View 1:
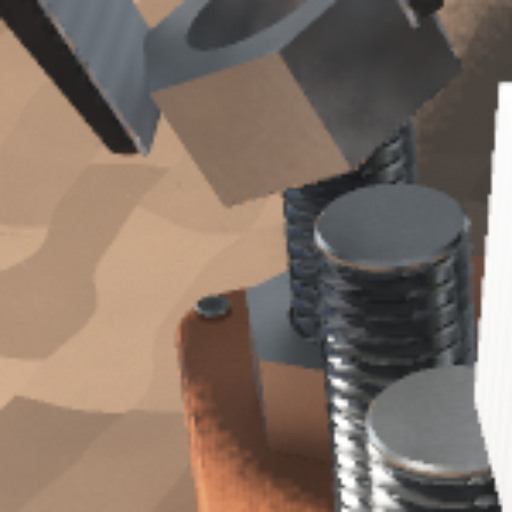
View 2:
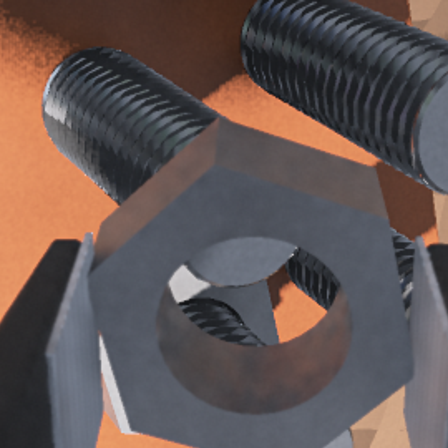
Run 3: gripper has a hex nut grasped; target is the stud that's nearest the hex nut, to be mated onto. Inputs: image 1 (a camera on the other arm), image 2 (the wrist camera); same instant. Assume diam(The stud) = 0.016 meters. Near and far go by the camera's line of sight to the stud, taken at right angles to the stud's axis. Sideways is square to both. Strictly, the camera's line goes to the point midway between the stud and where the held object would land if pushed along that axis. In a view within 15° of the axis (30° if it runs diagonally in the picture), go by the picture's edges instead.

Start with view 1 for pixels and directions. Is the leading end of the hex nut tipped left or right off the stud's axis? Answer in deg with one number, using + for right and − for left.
25.5
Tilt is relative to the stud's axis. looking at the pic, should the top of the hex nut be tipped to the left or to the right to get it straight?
right
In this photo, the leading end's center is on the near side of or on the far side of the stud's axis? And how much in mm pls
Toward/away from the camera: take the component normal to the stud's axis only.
Far side, 0.9 mm
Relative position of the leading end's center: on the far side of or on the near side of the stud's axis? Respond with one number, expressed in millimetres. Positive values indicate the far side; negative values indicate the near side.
0.9
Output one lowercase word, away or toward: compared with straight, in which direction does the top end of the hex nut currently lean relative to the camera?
away
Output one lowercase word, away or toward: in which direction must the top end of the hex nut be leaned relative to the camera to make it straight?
toward
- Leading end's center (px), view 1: (334, 110)
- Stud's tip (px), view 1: (390, 221)
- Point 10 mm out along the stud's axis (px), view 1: (385, 132)
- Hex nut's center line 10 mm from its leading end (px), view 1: (282, 26)
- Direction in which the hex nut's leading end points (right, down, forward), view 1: [0.50, 0.73, 0.47]
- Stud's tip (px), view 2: (245, 220)
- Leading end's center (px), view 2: (255, 267)
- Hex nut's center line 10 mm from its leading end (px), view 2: (254, 311)
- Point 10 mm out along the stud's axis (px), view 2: (288, 255)
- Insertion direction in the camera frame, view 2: [-0.48, -0.44, 0.76]
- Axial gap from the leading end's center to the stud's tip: 12.3 mm
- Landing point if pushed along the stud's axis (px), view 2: (202, 223)
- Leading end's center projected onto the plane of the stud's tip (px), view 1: (343, 220)
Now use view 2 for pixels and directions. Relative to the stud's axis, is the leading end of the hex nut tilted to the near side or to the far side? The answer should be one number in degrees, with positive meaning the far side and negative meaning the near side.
19.6
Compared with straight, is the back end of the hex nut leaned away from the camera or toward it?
Toward the camera
